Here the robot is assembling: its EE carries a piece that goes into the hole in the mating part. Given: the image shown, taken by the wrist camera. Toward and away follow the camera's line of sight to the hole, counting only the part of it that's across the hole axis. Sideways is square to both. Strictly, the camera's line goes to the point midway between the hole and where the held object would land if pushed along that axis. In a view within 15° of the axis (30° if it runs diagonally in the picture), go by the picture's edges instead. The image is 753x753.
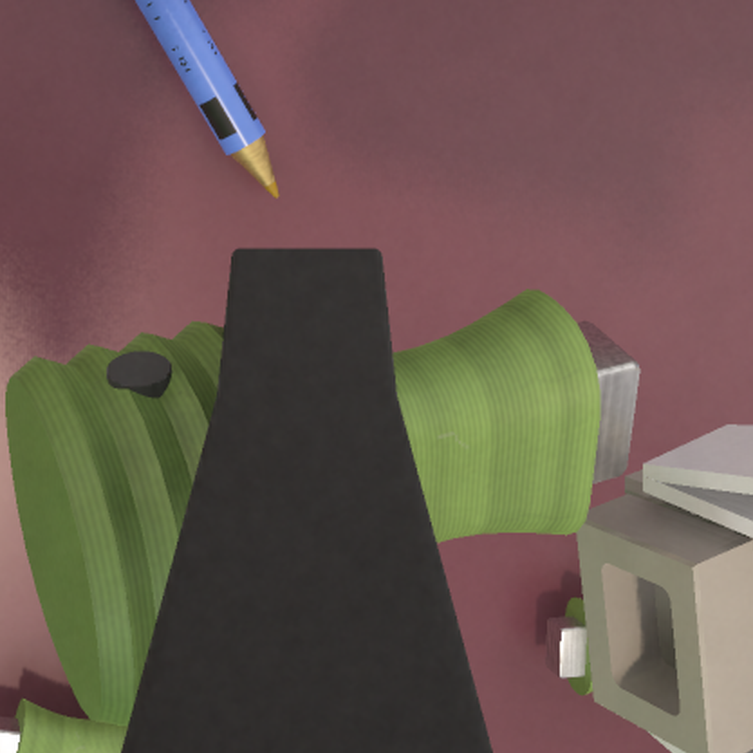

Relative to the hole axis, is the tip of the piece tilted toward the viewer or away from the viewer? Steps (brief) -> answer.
If it were straight, the piece would be seen about 53° from end-on
It's seen about 60° from end-on
Its tail end leans 60 - 53 = 7° away from the viewer, so its tip points toward the viewer
=> toward
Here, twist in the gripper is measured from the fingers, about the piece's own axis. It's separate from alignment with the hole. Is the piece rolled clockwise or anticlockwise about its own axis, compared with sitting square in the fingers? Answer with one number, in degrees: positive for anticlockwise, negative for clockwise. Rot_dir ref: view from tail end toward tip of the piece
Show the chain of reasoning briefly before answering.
Across its tip, its midline runs from (601, 449) to (614, 342)
Square in the fingers, that would run from (601, 449) to (614, 342)
So it's rolled about 0°
=> 0
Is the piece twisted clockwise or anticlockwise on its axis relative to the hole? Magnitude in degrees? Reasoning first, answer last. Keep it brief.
Across its tip, its midline runs from (601, 449) to (614, 342)
Matched to the hole, that would run from (612, 457) to (602, 334)
So it's rolled about 18° clockwise
=> 18 degrees clockwise
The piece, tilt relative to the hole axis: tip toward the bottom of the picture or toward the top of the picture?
down
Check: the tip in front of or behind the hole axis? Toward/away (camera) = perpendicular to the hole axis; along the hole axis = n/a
in front
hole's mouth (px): (640, 638)
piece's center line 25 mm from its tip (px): (395, 454)
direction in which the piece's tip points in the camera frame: [0.91, -0.20, 0.35]
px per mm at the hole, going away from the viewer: 5.2
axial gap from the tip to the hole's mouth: 2.2 mm
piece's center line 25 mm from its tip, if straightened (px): (412, 465)
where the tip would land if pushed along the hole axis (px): (623, 391)
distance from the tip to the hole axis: 29.4 mm
